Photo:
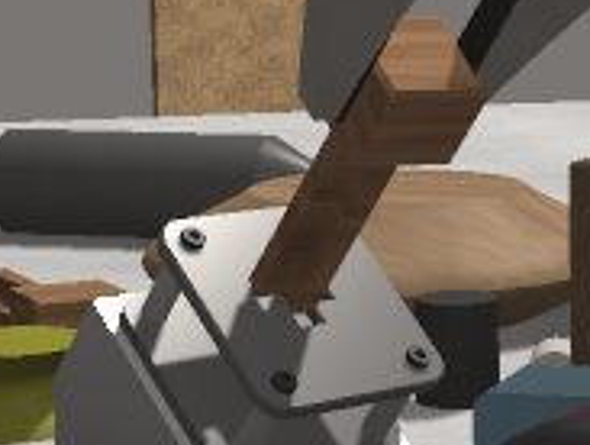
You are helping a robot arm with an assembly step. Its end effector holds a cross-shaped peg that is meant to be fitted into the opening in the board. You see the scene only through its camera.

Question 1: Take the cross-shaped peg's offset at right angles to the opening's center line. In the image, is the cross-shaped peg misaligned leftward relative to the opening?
Yes

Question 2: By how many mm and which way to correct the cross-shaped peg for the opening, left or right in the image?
1.7 mm right

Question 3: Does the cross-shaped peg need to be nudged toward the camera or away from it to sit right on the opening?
Away from it

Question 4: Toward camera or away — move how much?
1.9 mm away from the camera.
